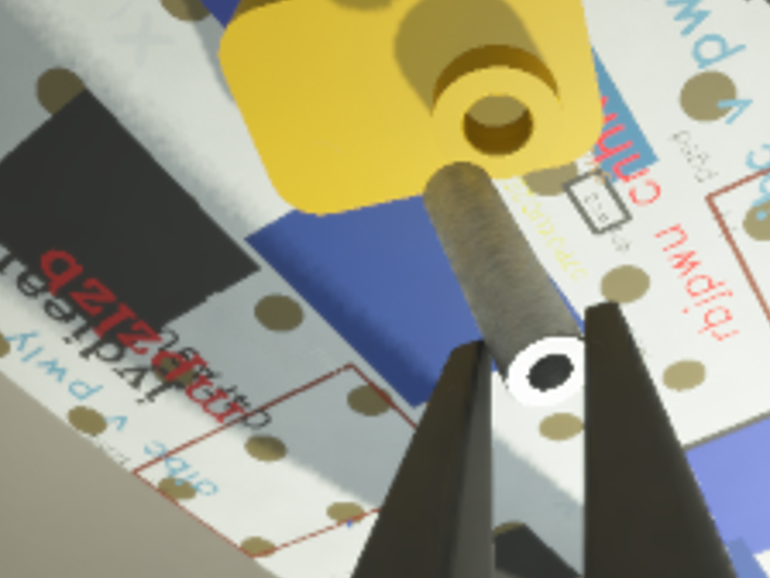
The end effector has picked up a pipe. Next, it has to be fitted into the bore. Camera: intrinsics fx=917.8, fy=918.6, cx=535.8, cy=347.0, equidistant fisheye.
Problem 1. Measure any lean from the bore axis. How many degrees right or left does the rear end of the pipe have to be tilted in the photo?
14° left.
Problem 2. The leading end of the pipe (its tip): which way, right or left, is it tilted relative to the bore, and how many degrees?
Left, 14°
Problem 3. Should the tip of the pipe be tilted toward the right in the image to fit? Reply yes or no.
yes
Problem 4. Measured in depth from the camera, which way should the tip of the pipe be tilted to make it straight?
Toward the camera
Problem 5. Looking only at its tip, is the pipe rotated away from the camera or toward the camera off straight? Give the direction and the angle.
Away from the camera, 5°
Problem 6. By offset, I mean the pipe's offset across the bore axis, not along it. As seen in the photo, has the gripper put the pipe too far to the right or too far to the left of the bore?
It has put it too far to the left.
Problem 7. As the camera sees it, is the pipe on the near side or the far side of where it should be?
the far side
